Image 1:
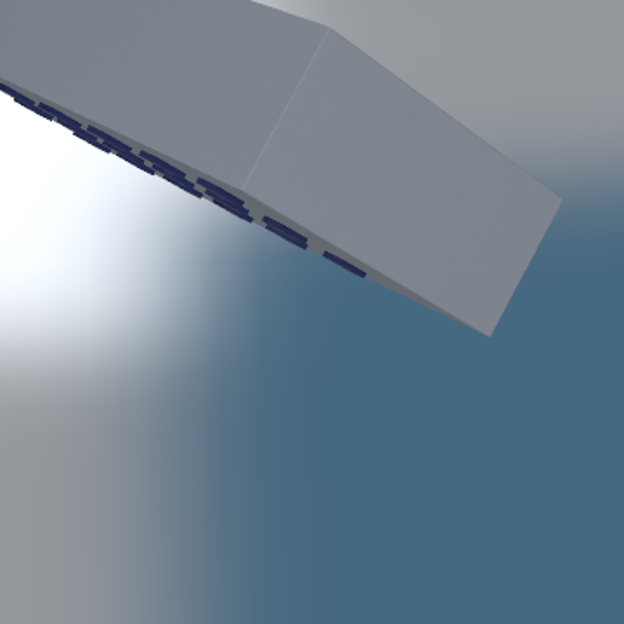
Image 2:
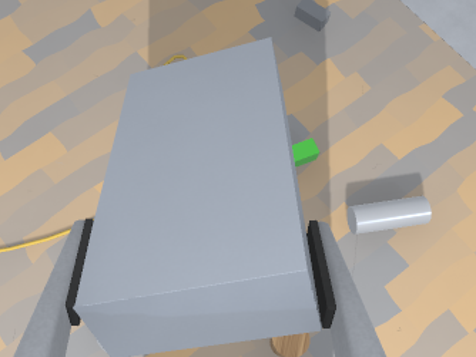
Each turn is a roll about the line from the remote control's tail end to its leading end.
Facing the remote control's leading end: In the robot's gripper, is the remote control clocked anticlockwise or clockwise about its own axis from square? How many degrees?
17 deg clockwise
